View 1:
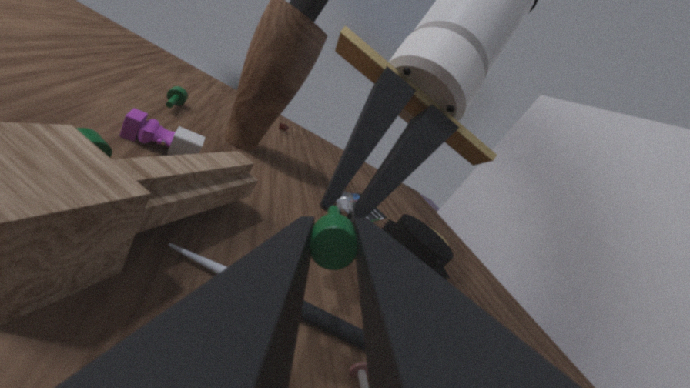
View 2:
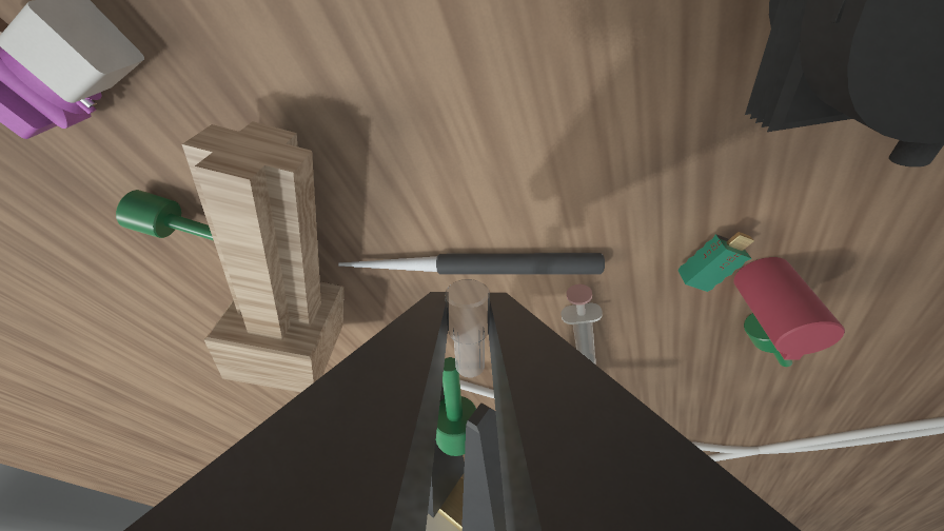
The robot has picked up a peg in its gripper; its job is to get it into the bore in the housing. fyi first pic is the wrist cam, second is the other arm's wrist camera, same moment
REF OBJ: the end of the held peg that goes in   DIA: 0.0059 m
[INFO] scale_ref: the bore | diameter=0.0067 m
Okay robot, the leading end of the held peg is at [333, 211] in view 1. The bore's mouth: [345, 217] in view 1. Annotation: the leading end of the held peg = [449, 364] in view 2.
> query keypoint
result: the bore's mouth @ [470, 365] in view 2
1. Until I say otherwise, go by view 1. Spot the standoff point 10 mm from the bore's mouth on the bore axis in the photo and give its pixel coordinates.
[346, 224]
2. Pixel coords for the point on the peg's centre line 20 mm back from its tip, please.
[333, 225]
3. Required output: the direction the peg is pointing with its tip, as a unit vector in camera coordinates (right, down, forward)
[-0.04, -0.25, 0.97]
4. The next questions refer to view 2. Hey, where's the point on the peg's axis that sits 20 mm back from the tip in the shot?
[453, 401]
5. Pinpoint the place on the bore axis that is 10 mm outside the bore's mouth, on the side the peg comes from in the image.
[470, 384]
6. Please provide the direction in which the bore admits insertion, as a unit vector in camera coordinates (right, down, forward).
[-0.02, -0.82, -0.58]
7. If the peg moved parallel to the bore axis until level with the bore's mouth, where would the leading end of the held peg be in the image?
[449, 363]
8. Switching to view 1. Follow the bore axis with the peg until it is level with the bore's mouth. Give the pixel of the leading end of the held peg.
[333, 210]
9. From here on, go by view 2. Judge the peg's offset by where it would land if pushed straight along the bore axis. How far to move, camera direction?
1 mm toward the camera.
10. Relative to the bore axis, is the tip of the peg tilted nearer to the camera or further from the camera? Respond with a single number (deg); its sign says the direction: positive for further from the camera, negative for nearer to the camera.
0
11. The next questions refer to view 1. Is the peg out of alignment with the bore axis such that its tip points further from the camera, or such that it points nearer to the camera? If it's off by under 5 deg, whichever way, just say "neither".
neither
